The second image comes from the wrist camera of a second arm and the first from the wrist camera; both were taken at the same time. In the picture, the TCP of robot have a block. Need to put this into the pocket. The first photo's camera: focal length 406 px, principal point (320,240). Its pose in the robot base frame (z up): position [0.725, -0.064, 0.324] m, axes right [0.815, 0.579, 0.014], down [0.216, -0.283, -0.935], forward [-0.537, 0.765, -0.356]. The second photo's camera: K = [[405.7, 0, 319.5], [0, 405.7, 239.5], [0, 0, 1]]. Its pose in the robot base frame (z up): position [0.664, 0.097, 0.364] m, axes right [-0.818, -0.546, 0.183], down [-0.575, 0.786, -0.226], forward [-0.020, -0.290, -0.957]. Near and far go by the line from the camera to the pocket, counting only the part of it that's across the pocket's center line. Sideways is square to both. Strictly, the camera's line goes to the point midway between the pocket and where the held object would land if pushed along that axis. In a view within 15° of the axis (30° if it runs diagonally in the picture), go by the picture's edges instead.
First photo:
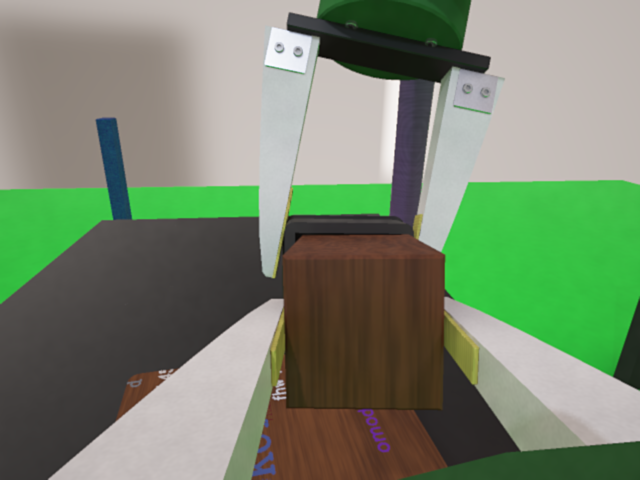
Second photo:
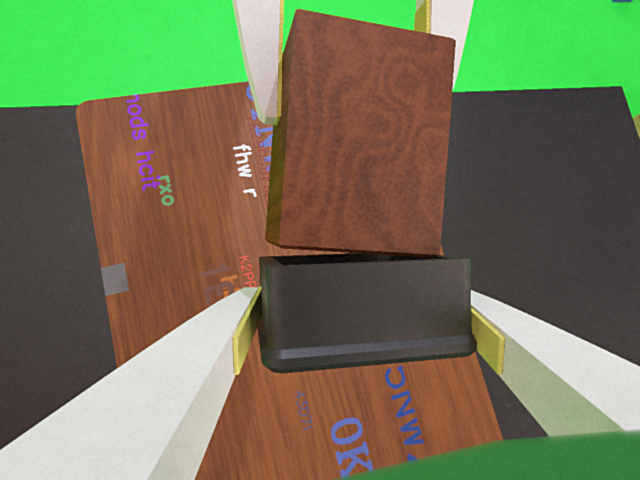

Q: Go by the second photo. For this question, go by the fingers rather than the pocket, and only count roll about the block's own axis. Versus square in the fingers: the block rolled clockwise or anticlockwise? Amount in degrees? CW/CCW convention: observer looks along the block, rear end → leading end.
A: 0 degrees
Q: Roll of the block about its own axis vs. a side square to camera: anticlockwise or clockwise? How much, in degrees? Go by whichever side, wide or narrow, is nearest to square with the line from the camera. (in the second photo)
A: Anticlockwise, 15 degrees
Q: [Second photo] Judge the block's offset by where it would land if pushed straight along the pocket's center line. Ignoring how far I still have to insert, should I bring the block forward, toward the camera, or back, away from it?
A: I should bring it back.
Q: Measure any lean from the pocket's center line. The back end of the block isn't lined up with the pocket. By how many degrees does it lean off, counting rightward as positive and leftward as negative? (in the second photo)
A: +6°
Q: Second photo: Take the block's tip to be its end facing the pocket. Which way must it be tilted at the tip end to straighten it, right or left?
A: right
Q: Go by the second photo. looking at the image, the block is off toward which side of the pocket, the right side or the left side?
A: the left side
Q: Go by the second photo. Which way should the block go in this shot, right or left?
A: It should go right.
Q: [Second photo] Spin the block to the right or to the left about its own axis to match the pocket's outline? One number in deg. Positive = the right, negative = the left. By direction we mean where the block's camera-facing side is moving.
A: -2
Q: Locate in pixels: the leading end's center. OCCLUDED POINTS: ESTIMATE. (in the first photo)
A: (355,286)
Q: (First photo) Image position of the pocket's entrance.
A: (348,286)
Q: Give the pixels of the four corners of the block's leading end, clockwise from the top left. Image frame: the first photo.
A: (304,237), (406,236), (405,335), (306,335)
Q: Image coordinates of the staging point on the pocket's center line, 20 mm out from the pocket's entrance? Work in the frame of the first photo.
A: (355,300)
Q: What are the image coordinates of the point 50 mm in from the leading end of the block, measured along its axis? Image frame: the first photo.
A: (362,327)
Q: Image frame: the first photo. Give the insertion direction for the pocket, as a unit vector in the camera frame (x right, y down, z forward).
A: [-0.05, -0.13, 0.99]
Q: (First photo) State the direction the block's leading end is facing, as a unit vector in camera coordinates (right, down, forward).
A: [0.05, -0.10, 0.99]
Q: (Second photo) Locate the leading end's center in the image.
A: (340,249)
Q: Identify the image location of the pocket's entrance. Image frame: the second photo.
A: (348,257)
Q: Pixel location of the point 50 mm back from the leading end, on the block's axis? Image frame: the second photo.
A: (353,77)
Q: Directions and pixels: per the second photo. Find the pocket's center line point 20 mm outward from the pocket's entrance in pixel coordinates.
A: (346,189)
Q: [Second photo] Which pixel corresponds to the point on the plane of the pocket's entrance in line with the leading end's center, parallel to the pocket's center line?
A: (340,257)
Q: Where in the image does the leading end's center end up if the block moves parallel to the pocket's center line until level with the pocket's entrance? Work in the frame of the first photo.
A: (354,285)
